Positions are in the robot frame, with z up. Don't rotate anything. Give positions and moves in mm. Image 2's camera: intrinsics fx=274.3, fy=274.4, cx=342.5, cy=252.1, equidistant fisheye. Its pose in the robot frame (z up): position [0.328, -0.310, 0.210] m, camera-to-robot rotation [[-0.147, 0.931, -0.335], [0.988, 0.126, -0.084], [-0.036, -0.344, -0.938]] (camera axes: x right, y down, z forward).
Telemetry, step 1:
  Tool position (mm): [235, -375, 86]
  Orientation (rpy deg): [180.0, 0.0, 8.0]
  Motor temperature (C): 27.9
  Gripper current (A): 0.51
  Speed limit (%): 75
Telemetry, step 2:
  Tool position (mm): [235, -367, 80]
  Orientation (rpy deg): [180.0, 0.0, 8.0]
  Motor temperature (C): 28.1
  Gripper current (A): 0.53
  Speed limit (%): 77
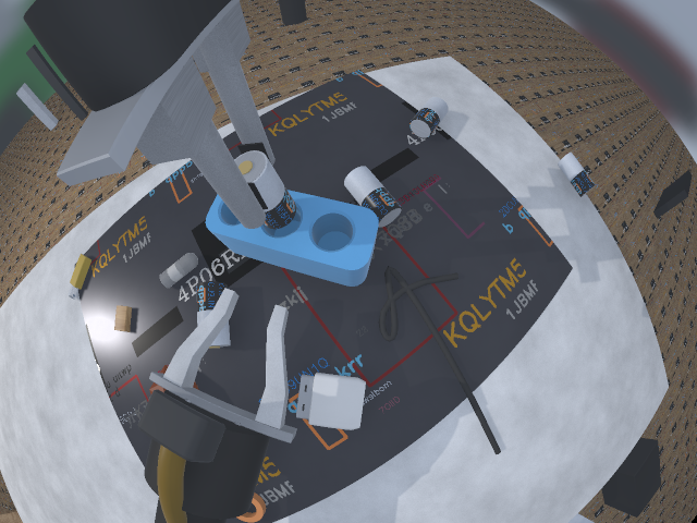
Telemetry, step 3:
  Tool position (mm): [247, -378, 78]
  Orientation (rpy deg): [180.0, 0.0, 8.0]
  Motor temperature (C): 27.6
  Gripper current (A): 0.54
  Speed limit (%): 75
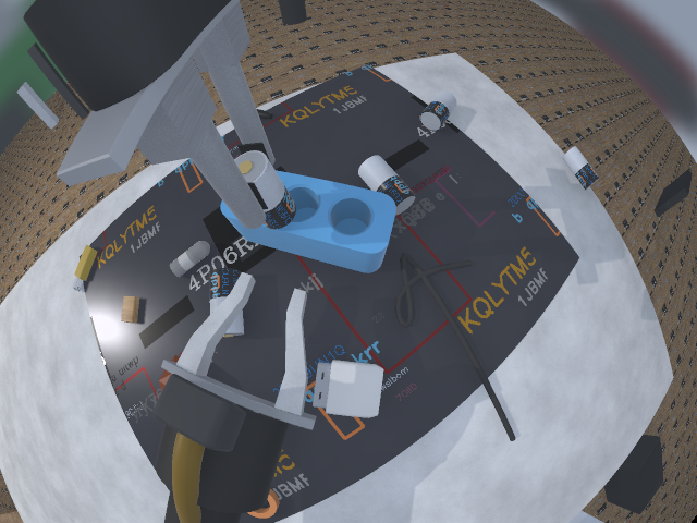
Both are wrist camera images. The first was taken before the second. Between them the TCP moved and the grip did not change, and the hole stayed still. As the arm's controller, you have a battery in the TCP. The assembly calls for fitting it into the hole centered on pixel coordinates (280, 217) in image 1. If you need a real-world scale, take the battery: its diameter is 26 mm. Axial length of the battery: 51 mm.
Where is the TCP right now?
[247, -378, 78]
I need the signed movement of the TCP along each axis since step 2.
[12, -11, -2]
